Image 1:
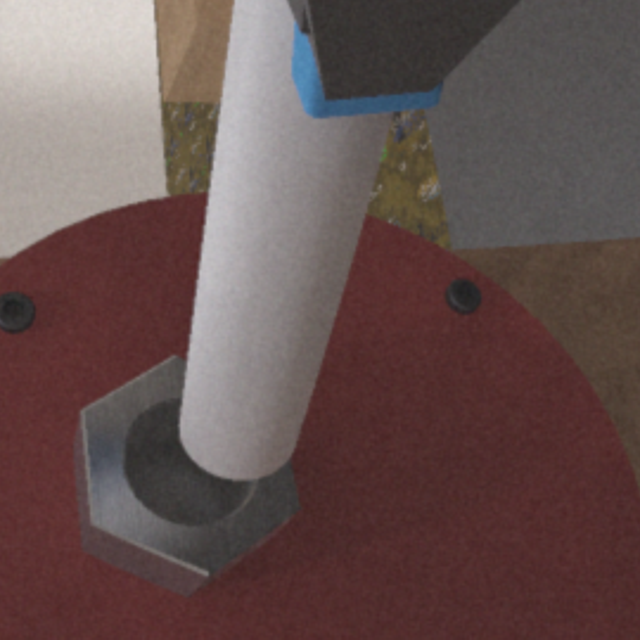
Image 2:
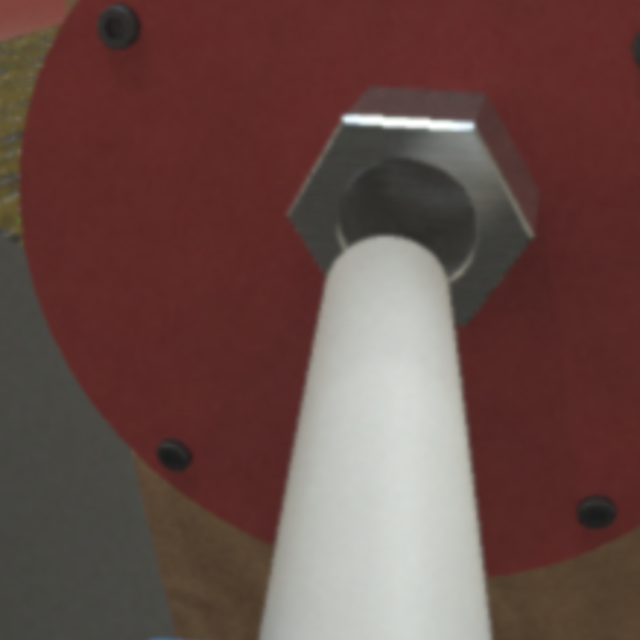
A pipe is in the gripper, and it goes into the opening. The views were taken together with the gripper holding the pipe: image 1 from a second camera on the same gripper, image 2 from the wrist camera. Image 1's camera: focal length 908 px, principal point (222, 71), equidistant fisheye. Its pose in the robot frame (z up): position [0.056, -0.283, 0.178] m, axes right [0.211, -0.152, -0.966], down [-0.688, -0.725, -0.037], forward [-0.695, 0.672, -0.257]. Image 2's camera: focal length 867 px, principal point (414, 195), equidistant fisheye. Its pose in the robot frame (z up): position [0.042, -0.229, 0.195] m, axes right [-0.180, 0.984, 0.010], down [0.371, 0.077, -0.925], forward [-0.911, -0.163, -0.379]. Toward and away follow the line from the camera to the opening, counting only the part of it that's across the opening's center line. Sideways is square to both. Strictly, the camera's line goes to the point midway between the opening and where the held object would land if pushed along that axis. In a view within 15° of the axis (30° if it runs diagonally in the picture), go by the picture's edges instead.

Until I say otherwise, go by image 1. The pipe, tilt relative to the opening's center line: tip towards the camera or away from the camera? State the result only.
towards
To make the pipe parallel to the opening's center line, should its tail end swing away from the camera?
no
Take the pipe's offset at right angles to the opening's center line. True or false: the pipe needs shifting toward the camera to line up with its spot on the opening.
True
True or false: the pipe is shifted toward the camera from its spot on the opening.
False
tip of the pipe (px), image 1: (238, 429)
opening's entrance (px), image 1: (191, 460)
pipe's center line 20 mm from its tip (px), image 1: (261, 323)
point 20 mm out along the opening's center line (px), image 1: (226, 397)
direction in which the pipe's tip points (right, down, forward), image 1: [-0.10, 0.82, 0.57]
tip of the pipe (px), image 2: (387, 294)
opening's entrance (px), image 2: (406, 227)
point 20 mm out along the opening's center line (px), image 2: (368, 308)
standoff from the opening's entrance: 10 mm
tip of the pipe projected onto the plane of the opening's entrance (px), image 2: (404, 253)
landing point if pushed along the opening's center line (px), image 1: (219, 459)
